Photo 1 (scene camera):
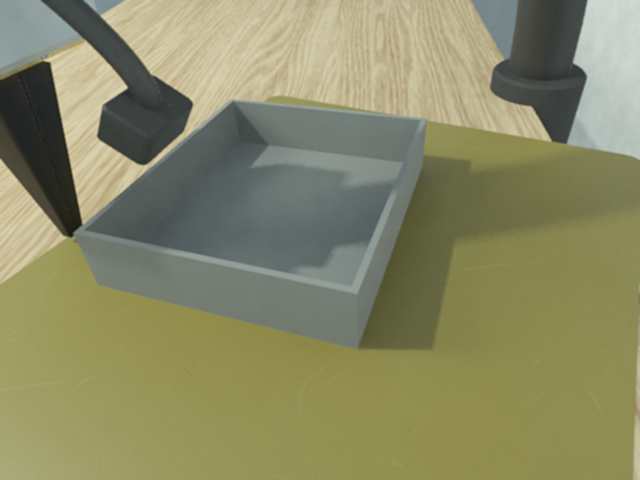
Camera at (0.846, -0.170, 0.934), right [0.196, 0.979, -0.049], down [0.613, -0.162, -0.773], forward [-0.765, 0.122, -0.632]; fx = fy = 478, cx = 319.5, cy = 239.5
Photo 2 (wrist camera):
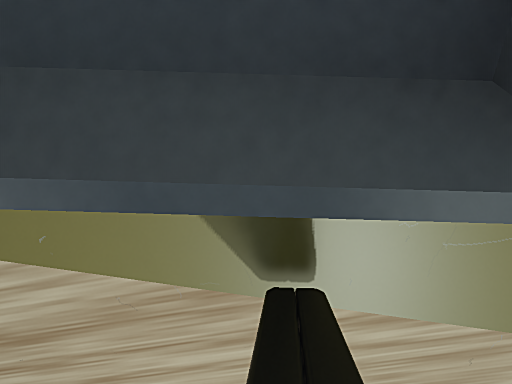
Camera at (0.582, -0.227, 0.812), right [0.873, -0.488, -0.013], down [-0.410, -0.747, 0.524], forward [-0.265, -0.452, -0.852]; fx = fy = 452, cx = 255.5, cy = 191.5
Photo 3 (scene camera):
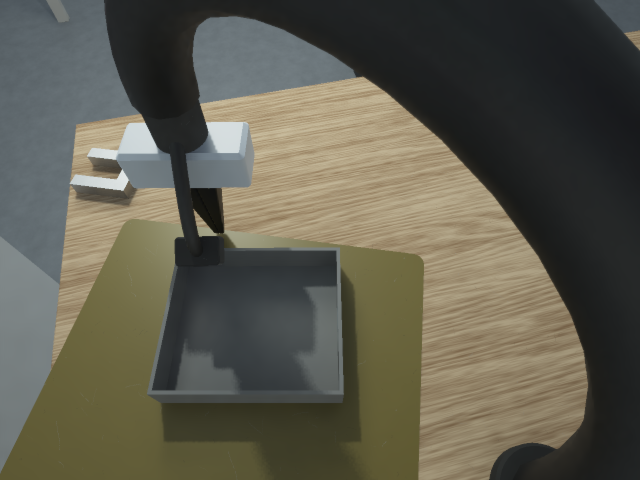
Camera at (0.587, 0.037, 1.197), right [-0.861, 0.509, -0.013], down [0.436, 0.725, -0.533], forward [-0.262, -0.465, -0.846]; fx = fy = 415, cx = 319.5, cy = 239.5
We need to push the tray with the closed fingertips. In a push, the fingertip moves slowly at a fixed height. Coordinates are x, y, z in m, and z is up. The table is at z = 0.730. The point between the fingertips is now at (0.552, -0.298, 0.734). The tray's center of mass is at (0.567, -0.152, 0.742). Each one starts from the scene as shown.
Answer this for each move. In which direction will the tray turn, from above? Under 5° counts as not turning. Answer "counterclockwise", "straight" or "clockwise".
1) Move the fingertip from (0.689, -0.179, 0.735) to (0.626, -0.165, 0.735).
straight
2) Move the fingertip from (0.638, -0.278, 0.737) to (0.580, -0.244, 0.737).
clockwise
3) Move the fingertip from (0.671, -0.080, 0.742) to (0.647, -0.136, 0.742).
clockwise
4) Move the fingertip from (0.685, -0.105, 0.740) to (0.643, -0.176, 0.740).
clockwise
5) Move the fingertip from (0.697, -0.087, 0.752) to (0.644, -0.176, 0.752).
clockwise
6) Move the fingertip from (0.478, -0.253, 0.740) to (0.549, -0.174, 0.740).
straight
